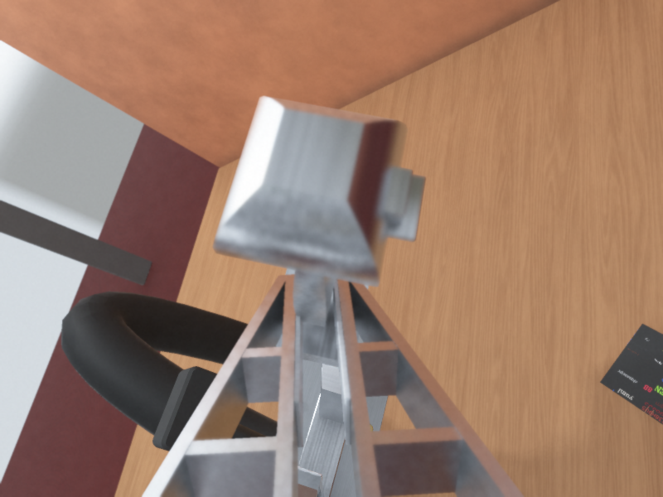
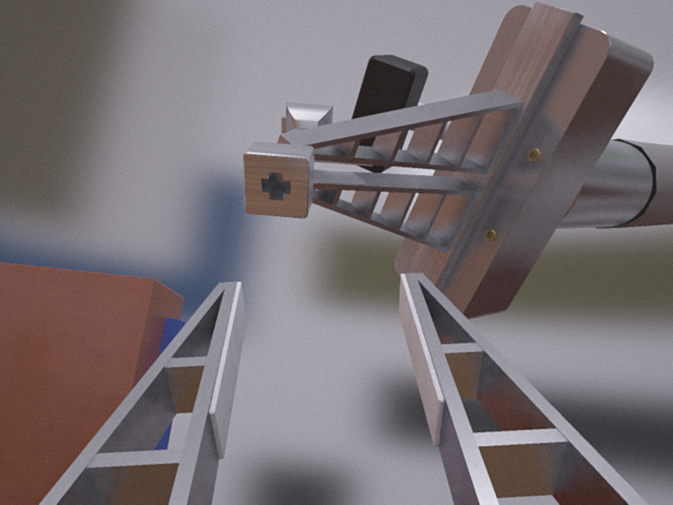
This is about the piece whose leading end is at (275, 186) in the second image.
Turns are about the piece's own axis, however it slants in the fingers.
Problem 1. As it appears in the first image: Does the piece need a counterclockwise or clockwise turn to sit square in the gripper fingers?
Counterclockwise
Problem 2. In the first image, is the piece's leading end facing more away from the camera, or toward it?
Away
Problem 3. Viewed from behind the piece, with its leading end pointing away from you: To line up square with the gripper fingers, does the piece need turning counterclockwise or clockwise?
Counterclockwise
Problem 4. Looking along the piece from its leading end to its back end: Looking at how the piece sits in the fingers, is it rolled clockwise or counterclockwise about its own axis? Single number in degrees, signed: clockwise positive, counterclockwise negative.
-15.2
